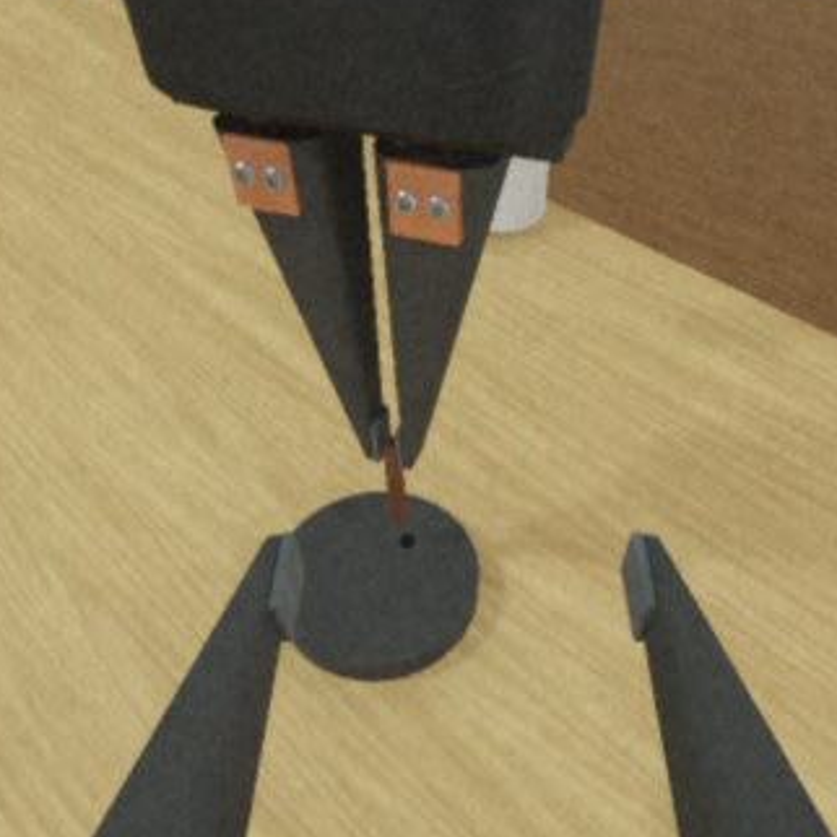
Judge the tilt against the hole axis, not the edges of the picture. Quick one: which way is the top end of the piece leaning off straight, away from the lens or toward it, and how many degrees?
Away from the lens, 3.6°
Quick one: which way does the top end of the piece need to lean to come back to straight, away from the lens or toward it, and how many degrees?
Toward the lens, 3.6°
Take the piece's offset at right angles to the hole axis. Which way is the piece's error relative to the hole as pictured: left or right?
Left
